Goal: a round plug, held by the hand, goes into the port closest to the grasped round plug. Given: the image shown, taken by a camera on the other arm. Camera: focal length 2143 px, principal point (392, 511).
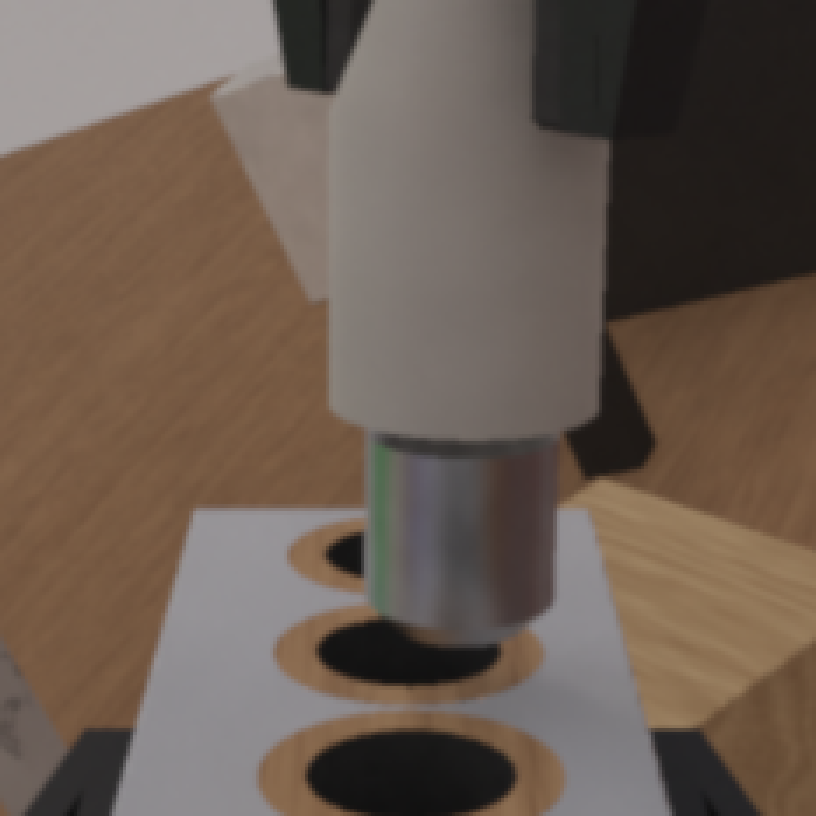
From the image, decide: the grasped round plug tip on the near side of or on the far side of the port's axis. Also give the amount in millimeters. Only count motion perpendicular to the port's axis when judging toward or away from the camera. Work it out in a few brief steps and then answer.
Tip at (459, 622), port at (408, 650)
Gap along the axis ≈ 4.2 mm
Pushed straight in, it lands at (458, 685)
Its miss has a component of 34.2 px to the near side
Scale that way ≈ 6.17 px/mm
Offset = 34.2 / 6.17 = 5.5 mm
Answer: Near side, 5.5 mm

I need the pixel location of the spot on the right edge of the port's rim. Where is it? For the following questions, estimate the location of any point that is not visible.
(502, 651)

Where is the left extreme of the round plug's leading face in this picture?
(393, 621)

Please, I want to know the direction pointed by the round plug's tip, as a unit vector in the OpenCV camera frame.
[-0.01, 0.95, 0.31]

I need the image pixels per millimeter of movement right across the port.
15.4

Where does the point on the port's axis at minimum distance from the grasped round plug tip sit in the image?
(409, 590)
